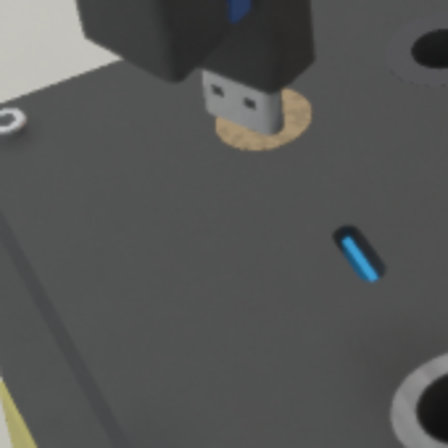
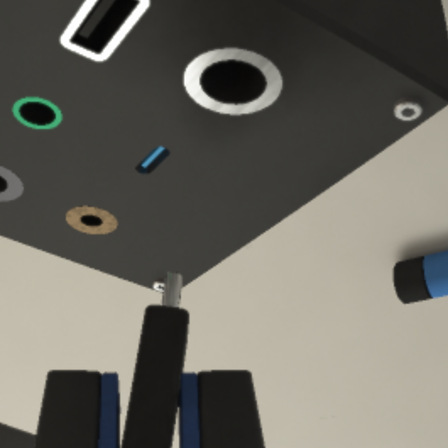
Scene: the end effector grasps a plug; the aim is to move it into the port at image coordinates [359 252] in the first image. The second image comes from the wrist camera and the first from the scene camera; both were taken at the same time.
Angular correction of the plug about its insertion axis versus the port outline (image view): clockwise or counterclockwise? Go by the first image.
clockwise
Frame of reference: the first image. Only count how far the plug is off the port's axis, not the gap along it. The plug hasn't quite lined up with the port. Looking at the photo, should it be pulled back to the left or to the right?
It should be pulled back to the right.
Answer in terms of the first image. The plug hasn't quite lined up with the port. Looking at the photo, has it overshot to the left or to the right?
It has overshot to the left.
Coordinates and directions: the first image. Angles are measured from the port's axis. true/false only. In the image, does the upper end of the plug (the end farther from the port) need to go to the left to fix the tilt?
true
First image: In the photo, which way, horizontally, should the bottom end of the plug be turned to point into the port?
Right
